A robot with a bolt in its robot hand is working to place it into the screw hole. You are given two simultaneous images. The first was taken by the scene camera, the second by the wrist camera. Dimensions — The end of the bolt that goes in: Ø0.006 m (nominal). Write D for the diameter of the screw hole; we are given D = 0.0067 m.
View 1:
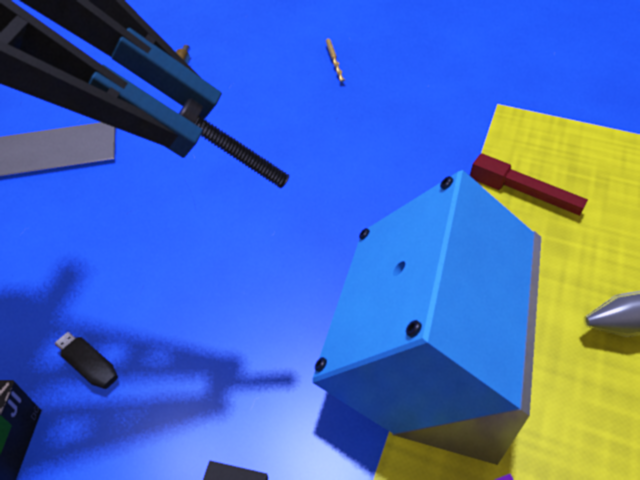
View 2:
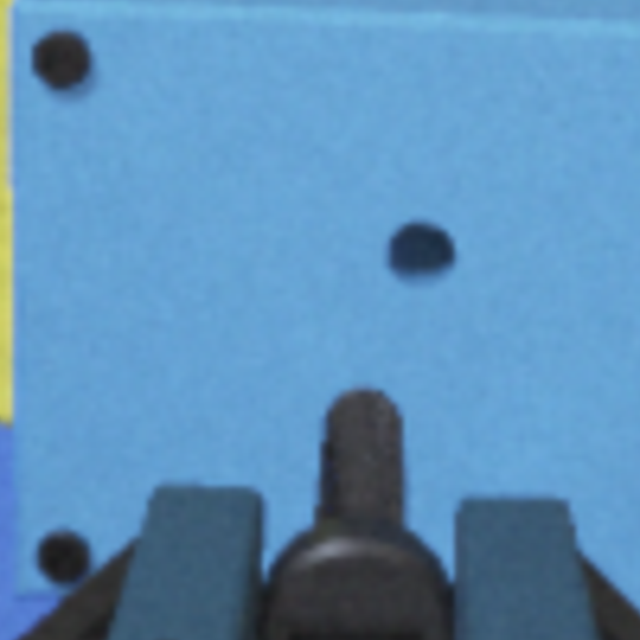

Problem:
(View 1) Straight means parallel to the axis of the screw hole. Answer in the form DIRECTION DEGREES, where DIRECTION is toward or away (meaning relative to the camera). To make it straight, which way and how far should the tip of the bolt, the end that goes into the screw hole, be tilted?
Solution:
toward 4

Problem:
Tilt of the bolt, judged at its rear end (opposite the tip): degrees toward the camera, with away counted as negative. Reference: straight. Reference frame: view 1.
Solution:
4°

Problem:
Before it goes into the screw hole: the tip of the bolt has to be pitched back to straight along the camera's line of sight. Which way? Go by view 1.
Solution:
Toward the lens

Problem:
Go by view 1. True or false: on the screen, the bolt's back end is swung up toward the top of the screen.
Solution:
False
